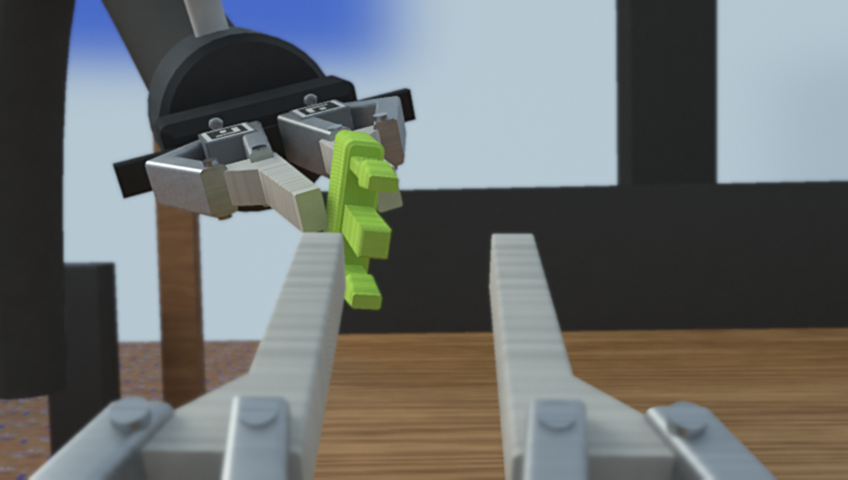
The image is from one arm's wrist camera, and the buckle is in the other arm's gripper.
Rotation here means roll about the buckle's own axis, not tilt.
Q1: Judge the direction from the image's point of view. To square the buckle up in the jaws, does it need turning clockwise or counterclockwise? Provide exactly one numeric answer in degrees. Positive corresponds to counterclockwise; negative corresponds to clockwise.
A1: 20
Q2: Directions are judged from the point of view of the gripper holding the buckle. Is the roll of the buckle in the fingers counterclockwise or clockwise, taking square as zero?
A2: counterclockwise
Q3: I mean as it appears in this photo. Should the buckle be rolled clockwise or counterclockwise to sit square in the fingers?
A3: counterclockwise
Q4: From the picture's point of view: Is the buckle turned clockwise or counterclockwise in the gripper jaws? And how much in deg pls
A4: clockwise, 20°
